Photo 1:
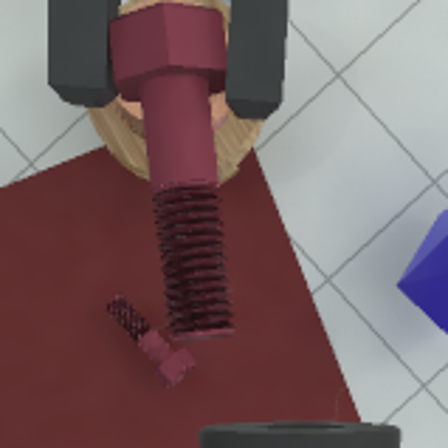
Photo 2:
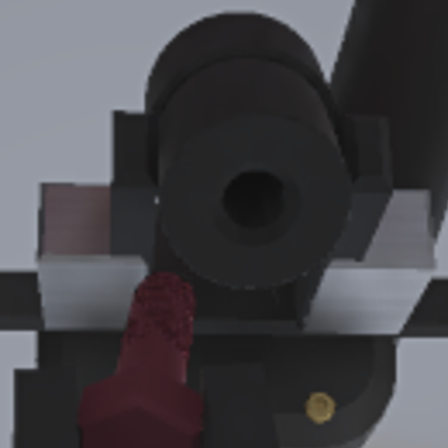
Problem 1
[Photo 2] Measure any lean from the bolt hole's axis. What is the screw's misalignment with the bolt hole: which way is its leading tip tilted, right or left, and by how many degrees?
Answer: Right, 5.6 degrees
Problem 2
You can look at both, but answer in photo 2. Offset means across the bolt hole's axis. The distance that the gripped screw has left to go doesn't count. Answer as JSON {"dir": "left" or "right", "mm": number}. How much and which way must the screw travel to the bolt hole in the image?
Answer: {"dir": "right", "mm": 13}
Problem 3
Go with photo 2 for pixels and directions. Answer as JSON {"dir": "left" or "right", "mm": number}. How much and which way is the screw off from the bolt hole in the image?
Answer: {"dir": "left", "mm": 13}
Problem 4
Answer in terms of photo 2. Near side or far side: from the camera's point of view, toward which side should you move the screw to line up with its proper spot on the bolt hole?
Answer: Near side
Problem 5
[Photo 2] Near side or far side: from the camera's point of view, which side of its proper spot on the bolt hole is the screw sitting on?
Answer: Far side
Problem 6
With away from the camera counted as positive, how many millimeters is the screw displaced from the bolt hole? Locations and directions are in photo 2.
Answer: 6 mm
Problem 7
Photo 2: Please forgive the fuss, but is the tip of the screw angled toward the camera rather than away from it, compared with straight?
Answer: No
